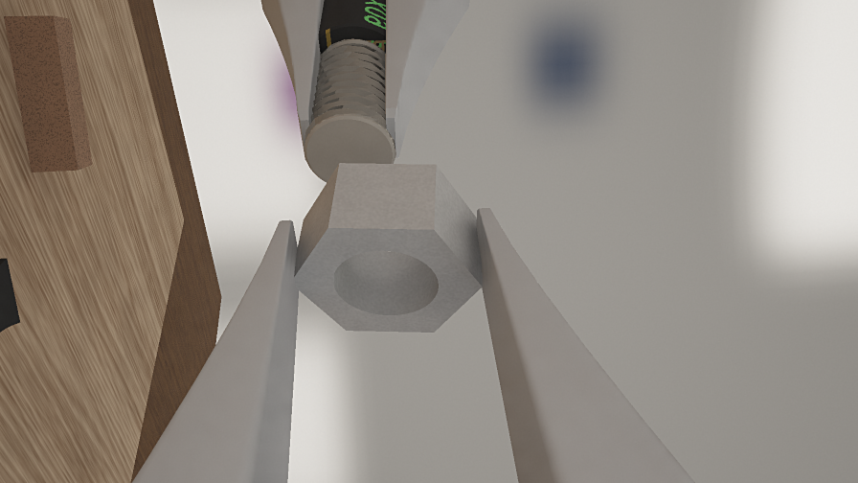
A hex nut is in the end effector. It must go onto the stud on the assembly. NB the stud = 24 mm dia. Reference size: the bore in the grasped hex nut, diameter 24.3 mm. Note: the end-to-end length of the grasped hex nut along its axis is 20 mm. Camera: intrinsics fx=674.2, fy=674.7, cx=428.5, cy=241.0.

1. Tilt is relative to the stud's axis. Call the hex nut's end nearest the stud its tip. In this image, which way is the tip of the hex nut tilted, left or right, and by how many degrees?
Right, 3 degrees

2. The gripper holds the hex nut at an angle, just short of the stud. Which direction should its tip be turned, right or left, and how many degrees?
Left, 3 degrees

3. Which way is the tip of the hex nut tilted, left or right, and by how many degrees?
Right, 3 degrees

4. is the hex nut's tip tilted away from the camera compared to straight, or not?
no

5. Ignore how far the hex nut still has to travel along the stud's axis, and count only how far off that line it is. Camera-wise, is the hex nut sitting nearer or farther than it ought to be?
farther

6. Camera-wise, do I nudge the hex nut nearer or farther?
nearer

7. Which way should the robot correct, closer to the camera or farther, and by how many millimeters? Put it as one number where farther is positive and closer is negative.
-9.2 mm

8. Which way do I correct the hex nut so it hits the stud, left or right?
left

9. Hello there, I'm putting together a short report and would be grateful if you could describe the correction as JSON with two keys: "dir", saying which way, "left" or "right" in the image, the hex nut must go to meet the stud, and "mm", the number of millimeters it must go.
{"dir": "left", "mm": 11.1}
